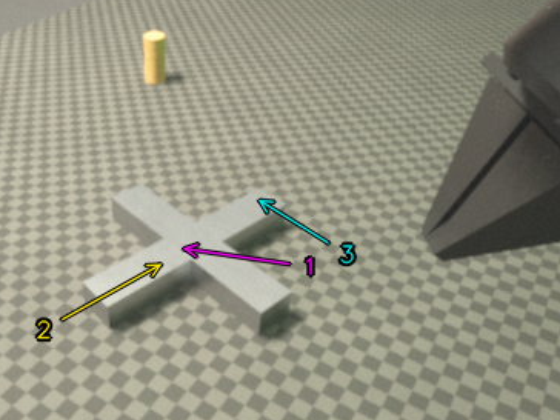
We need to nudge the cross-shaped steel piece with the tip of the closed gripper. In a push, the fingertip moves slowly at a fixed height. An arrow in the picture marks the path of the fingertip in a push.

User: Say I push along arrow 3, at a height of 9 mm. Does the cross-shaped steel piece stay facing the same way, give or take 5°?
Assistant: No
